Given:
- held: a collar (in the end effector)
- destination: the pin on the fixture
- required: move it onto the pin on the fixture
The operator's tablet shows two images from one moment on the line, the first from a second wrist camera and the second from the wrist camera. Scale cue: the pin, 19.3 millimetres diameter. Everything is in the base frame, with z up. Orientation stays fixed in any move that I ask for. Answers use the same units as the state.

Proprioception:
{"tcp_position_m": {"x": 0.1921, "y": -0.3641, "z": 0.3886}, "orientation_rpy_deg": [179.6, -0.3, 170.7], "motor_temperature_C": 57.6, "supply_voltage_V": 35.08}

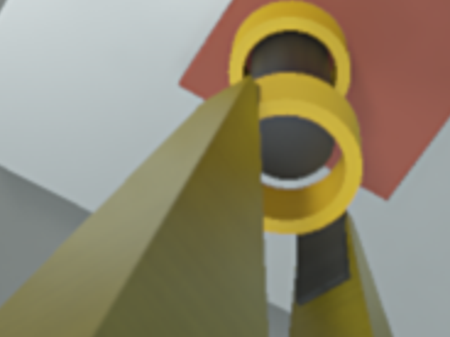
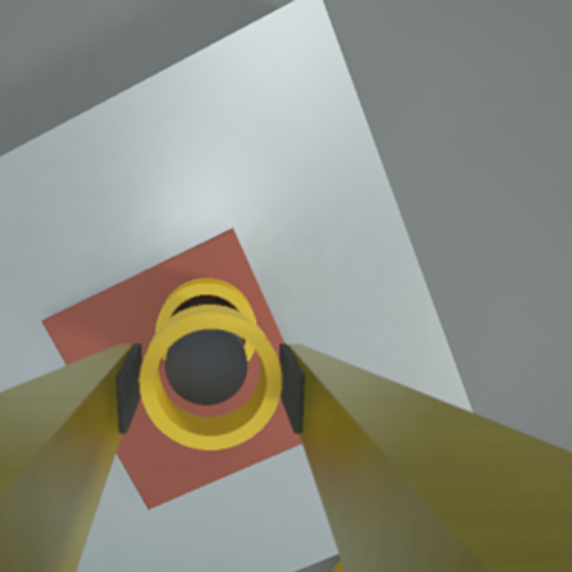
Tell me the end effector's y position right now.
-0.3641 m
